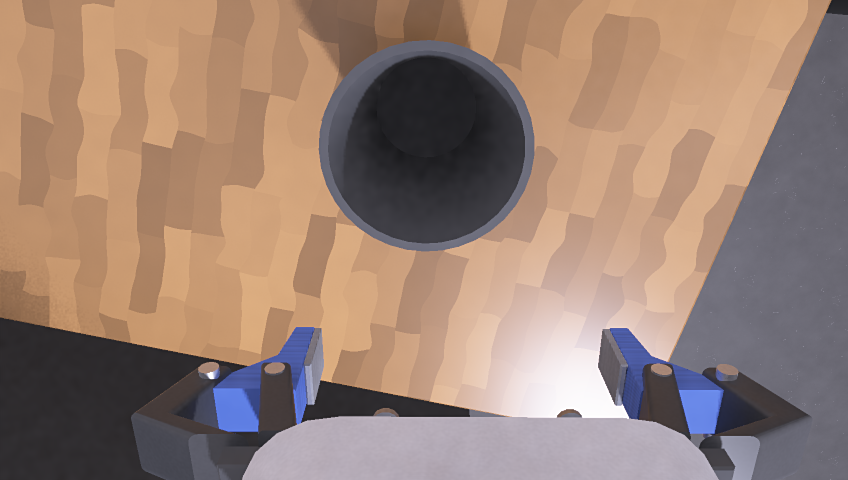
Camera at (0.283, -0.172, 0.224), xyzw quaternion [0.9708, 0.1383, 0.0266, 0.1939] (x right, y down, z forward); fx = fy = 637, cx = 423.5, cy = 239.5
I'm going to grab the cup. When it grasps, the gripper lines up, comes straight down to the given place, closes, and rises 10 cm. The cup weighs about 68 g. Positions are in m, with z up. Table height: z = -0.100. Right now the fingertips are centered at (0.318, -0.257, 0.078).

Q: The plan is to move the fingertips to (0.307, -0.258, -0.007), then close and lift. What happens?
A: The fingers miss it, and close on air.

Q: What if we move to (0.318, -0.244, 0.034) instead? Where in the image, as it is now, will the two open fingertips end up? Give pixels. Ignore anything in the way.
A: (352, 240) and (581, 241)

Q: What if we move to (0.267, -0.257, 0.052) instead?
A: (168, 258) and (417, 259)

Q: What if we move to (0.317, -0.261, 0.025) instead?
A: (340, 274) and (554, 275)

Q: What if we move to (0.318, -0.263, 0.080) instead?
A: (316, 370) and (593, 371)

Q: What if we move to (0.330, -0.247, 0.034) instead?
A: (386, 258) and (613, 258)

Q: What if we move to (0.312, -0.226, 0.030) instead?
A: (348, 180) and (580, 181)

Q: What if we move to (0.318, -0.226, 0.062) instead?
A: (356, 221) and (628, 222)
